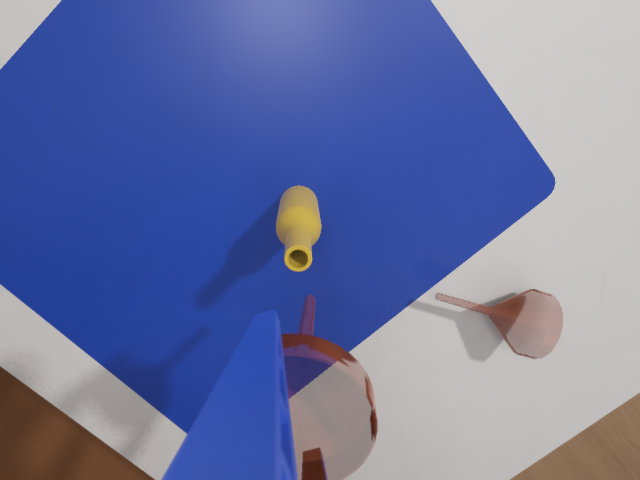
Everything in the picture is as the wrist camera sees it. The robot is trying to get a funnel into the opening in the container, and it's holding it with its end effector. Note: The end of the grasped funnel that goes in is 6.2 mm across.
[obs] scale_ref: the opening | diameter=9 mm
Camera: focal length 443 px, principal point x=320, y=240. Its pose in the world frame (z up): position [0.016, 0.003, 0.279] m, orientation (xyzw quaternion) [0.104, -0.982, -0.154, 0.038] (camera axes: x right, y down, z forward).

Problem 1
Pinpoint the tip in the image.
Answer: x=310, y=299

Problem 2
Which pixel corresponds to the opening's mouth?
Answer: x=298, y=259

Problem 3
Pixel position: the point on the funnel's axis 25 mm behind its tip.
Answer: x=306, y=328

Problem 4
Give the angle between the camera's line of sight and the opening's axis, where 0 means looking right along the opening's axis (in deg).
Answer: 21

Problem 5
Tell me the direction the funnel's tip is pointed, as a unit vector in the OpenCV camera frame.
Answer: [0.04, -0.33, 0.94]

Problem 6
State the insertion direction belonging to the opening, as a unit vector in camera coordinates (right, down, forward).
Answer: [-0.04, -0.31, 0.95]

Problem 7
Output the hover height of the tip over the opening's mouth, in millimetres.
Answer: 8.6

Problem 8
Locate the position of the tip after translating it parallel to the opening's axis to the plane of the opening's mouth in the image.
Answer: x=309, y=291

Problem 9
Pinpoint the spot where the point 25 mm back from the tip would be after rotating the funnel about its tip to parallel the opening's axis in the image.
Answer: x=311, y=327

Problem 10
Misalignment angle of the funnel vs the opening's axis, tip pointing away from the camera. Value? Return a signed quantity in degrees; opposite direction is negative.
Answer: -1

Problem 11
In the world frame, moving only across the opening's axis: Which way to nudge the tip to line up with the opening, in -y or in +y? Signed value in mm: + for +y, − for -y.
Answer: -14.8

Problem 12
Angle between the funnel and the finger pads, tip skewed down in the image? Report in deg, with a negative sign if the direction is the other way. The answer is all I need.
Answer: 0

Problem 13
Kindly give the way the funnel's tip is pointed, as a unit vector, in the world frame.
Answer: [-0.08, -0.03, -1.00]

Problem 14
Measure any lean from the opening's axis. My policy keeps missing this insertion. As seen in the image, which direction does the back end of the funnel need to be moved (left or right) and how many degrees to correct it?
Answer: Right, 5 degrees

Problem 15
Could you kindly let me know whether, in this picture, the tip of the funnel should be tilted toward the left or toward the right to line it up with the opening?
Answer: The tip should be tilted toward the left.

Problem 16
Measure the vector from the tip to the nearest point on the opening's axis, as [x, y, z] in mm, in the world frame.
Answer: [8.6, -14.8, 0.0]

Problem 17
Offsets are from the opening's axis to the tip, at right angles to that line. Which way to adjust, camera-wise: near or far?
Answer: Near.

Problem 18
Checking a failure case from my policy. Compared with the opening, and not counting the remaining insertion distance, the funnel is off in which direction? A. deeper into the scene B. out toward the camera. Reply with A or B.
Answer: A

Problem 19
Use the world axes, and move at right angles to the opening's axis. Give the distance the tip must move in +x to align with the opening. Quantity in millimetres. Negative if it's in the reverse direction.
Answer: 8.6
